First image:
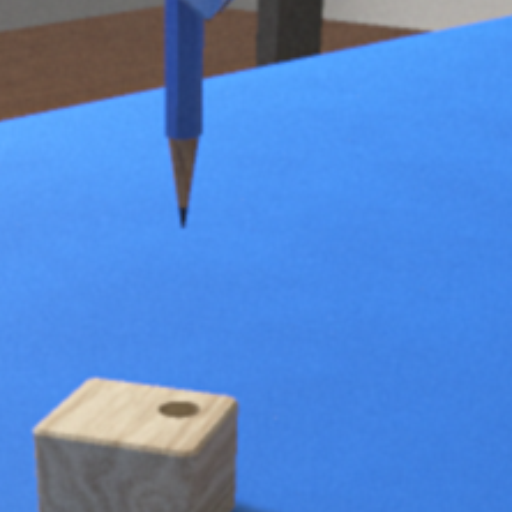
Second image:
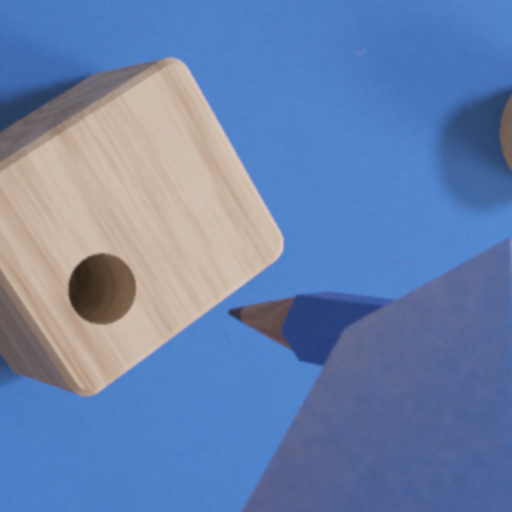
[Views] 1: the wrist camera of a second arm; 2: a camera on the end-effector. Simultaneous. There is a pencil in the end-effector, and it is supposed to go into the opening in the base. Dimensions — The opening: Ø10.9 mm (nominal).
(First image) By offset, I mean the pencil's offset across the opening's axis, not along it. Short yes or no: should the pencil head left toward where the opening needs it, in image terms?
Yes
